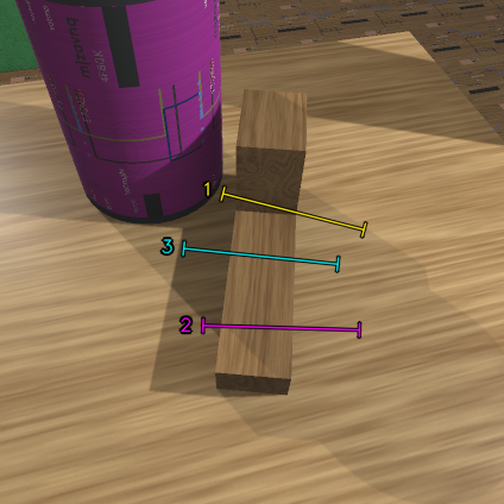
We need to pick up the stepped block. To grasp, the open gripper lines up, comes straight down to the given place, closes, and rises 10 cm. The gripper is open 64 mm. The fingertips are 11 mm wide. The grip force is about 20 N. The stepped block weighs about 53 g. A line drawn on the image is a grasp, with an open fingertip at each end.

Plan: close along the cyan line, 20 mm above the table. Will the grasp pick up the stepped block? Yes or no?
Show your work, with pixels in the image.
Open fingertips: [183, 248] and [337, 264]
Way in: clear.
Between the pads: nothing. They close 4 mm short of it.
Answer: No
